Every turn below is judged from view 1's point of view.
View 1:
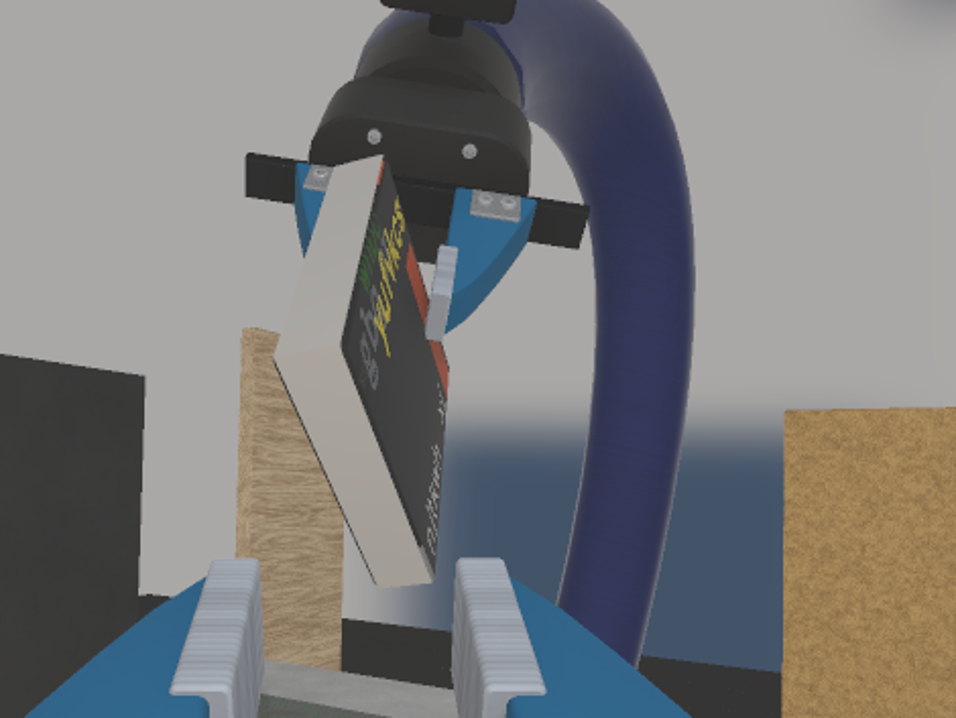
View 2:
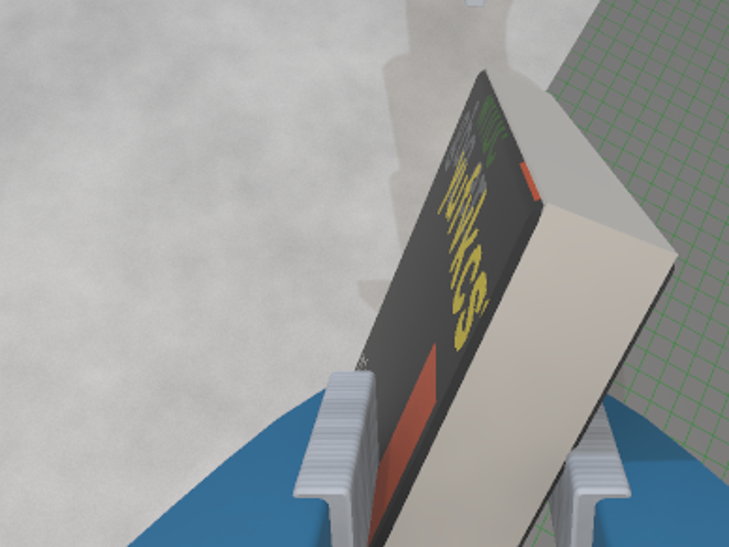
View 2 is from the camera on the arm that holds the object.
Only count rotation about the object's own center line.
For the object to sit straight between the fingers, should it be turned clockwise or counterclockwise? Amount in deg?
clockwise, 23 degrees

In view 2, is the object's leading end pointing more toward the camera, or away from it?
away
